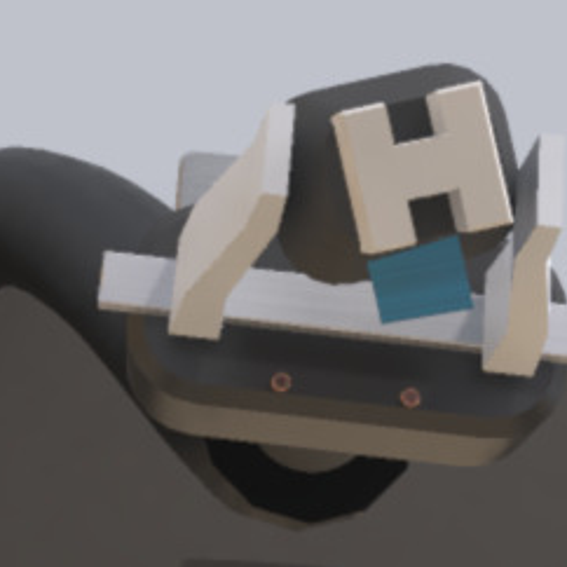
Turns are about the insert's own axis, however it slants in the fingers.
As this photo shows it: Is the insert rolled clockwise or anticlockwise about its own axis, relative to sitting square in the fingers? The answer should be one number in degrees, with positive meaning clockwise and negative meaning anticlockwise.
-19

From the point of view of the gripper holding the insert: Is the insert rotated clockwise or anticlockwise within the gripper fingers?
Clockwise

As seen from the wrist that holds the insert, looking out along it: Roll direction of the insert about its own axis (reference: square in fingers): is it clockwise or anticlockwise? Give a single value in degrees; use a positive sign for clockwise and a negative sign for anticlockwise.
19
